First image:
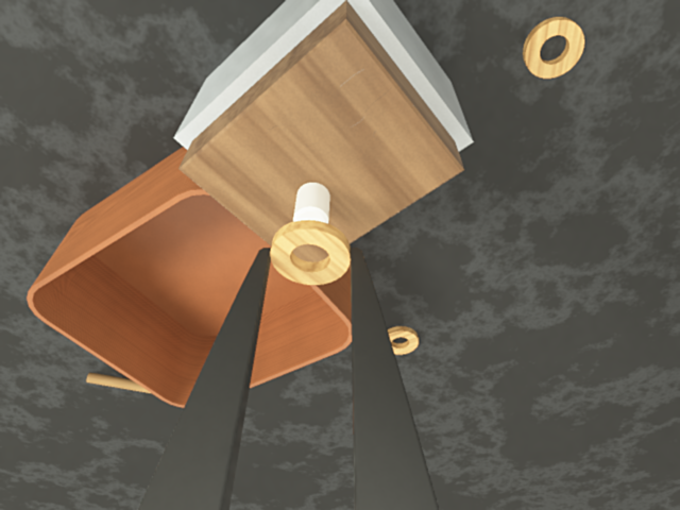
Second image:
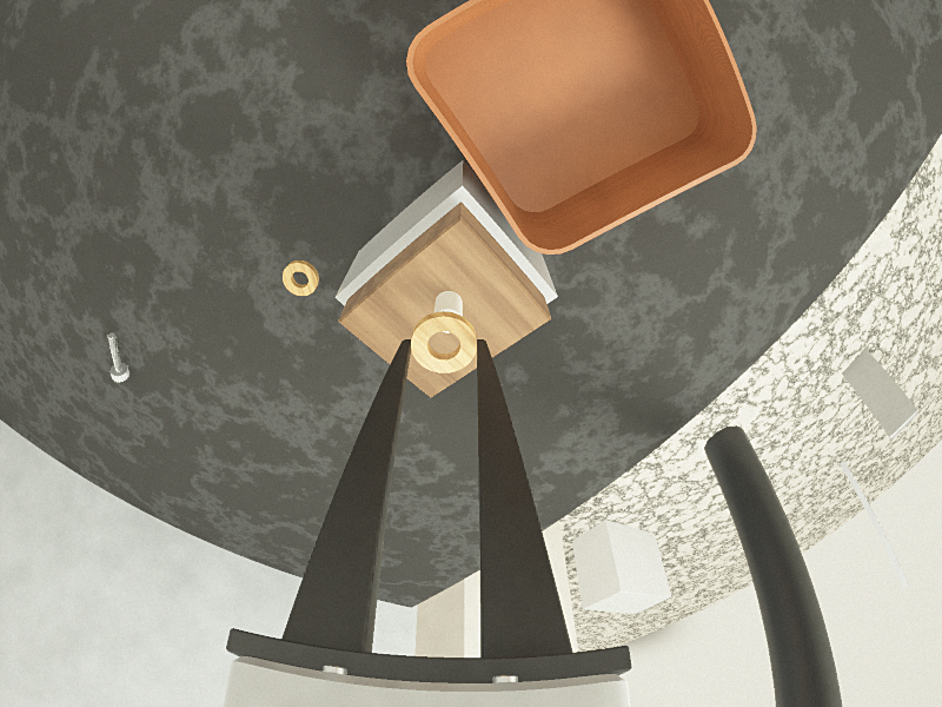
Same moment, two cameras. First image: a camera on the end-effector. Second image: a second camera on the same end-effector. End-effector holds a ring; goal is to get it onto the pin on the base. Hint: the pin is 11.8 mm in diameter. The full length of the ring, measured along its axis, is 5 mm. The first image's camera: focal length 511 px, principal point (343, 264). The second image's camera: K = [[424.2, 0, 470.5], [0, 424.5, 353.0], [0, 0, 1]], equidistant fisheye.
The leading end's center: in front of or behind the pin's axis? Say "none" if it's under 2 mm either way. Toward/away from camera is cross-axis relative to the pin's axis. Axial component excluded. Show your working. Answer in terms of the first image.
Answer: The first image: leading end at (311, 248), pin at (310, 223)
The second image: leading end at (444, 339), pin at (447, 322)
Let g be the gap along the axis, d the offset away from the first image's camera, and s the offset to the right in the first image
s ≈ 0.9 mm
In the first image it looks 8.0 mm out along the axis: 0.6 g + 0.8 d = 8.0
In the second image it looks 6.8 mm out along the axis: 0.55 g - 0.83 d - 0.03 s = 6.8
Solving: g = 12.9 mm, d = 0.3 mm
=> none

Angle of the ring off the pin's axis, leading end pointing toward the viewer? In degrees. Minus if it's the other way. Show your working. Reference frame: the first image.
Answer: Leading end at (311, 248)
10 mm back along its center line: (308, 271)
If it were straight, that would be at (309, 269)
The difference has a component of 2.2 px away from the viewer
At about 2.42 px/mm, that's 2.2 / 2.42 = 0.9 mm
Its rear end leans asin(0.9 / 10) = 5° that way, so its leading end points toward the viewer
=> 5

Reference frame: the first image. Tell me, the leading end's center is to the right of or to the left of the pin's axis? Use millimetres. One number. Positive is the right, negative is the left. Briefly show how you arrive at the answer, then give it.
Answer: Leading end at (311, 248), pin at (310, 223)
Gap along the axis ≈ 12.9 mm
Pushed straight on, it lands at (313, 224)
Its miss has a component of 2.8 px to the right
Scale that way ≈ 2.96 px/mm
Offset = 2.8 / 2.96 = 0.9 mm
=> 0.9
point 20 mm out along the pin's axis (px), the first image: (307, 261)
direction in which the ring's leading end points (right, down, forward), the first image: [0.04, -0.72, 0.69]
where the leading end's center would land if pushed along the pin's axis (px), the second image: (445, 321)

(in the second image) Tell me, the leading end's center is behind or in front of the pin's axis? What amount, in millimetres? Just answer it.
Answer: in front, 0.4 mm

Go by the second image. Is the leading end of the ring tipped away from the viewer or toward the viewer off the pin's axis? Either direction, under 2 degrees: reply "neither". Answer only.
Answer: away

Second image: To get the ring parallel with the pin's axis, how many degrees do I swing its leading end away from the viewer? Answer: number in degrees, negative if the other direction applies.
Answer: -5
